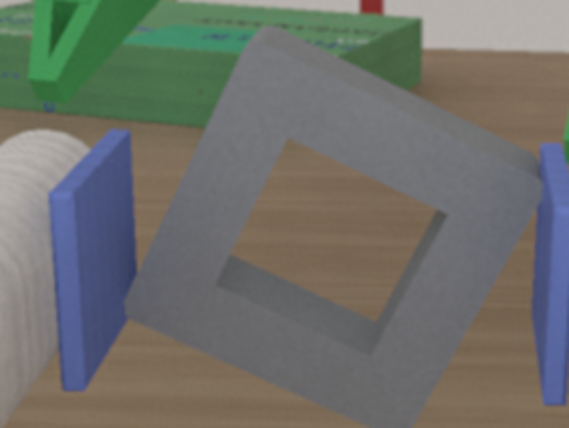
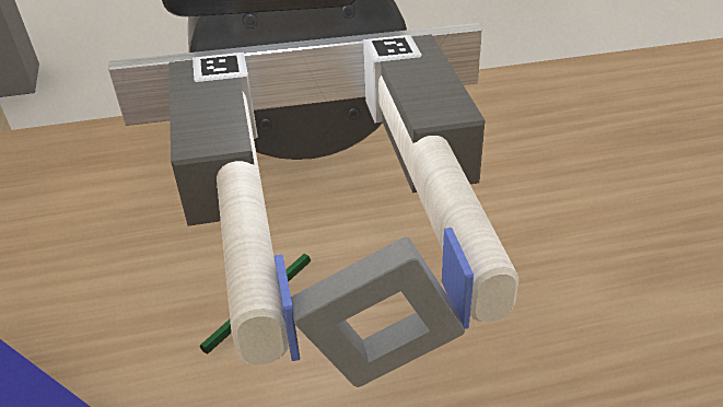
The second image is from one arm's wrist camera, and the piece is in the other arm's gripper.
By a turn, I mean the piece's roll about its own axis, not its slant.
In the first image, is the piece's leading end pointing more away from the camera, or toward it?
Away

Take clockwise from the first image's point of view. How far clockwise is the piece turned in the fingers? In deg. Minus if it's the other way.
25
